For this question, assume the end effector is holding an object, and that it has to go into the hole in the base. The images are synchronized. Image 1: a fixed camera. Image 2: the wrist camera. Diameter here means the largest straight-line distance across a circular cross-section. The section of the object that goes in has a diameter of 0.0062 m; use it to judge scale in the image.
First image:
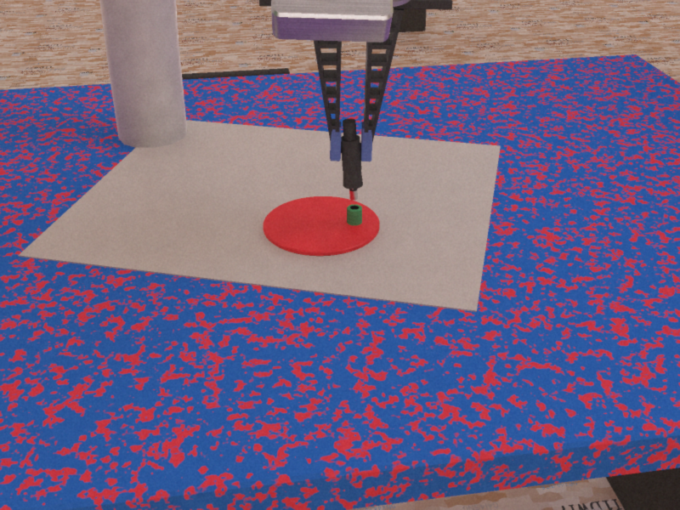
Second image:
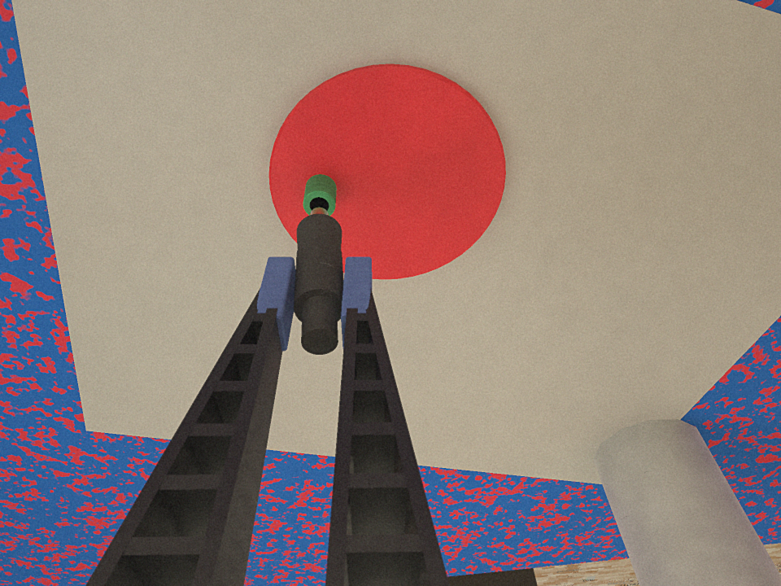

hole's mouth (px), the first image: (354, 207)
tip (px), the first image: (353, 198)
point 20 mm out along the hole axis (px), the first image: (354, 183)
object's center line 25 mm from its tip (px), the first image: (352, 168)
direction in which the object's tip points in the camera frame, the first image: [0.06, 0.85, 0.52]
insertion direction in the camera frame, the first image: [0.01, 0.86, 0.52]
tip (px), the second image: (319, 214)
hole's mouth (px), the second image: (319, 205)
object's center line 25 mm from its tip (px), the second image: (319, 256)
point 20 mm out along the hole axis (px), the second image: (315, 236)
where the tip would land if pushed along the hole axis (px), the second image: (320, 202)
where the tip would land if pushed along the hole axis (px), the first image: (353, 208)

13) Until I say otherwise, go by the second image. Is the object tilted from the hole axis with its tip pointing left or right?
left

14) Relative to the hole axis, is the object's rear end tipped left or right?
right

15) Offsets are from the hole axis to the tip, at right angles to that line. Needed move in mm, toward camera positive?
-1.5 mm

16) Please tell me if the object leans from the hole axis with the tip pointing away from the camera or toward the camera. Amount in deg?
1 degree away

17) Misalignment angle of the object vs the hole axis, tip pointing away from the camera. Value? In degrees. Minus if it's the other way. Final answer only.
1

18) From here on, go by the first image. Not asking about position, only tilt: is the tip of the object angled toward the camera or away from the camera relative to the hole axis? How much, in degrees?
0 degrees

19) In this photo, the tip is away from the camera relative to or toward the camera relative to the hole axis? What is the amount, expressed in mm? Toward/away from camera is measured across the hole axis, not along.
1.5 mm toward

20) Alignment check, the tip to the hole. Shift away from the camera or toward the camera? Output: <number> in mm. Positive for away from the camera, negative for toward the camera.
1.5
